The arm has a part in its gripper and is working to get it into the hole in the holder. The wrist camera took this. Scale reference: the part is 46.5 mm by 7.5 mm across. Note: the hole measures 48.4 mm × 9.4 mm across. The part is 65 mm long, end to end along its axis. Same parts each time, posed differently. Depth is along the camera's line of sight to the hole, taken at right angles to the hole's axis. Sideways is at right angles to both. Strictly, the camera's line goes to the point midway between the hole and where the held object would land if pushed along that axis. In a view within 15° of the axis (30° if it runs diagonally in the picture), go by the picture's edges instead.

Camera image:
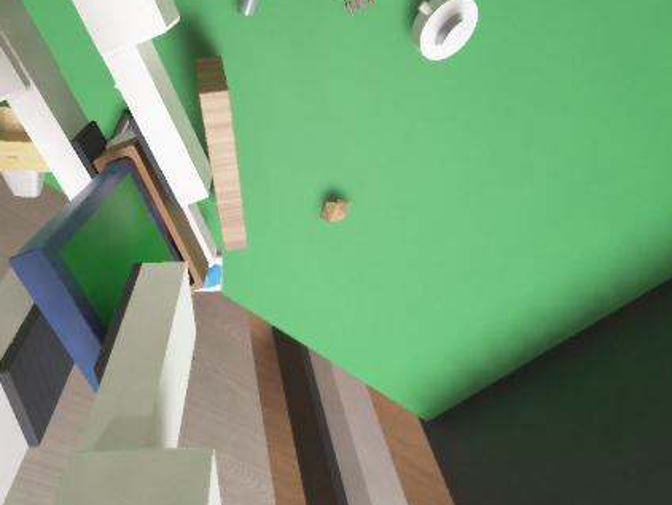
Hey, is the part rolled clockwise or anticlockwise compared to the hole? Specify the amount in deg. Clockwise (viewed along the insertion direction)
0°
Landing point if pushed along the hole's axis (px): (150, 225)

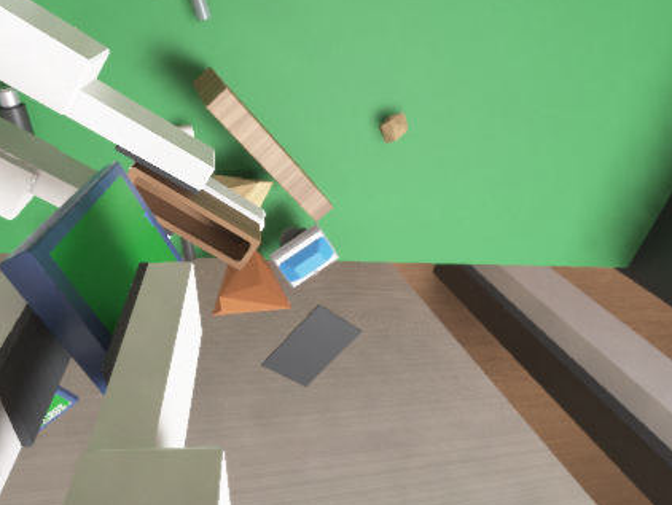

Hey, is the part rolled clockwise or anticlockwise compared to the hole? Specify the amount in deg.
29° clockwise
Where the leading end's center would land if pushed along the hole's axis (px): (159, 206)

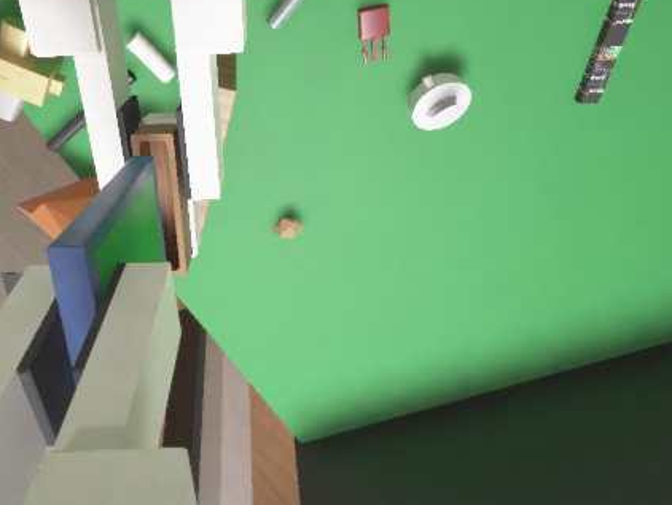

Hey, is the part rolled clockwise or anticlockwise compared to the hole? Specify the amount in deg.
0°
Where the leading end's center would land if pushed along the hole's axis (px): (160, 209)

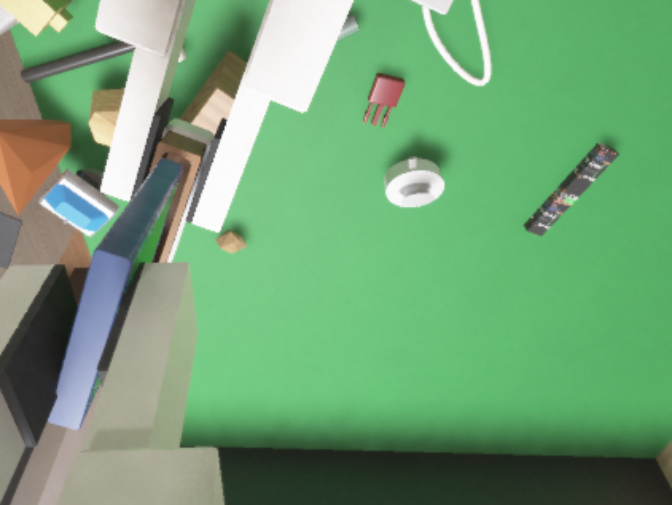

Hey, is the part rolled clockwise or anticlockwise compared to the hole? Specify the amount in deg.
0°
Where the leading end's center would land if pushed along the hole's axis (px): (155, 219)

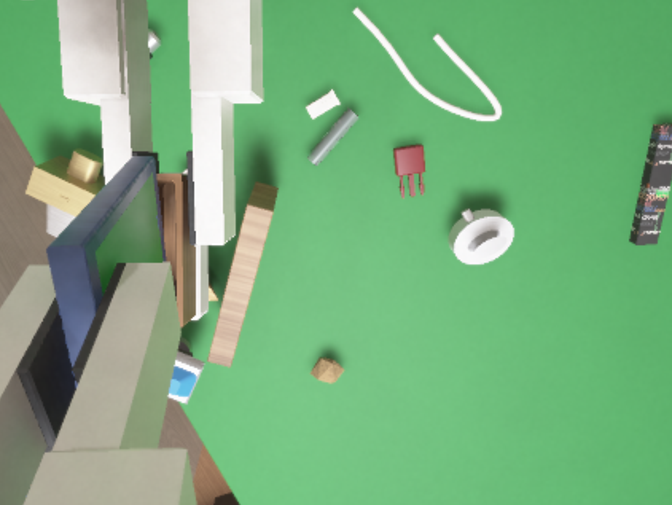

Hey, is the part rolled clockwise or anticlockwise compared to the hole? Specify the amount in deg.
0°
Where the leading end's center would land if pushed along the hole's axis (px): (161, 224)
